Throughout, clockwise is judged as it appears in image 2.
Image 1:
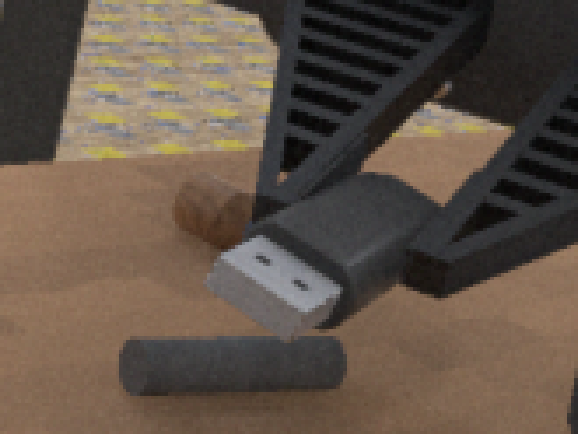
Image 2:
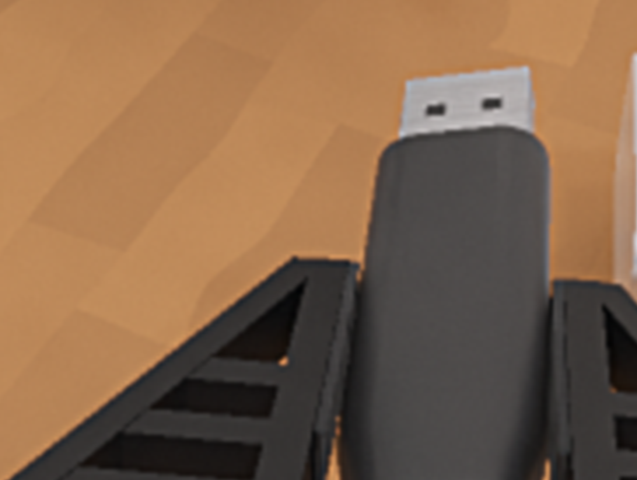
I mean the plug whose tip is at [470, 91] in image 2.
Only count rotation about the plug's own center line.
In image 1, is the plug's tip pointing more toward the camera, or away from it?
Toward

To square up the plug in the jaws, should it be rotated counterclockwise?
No
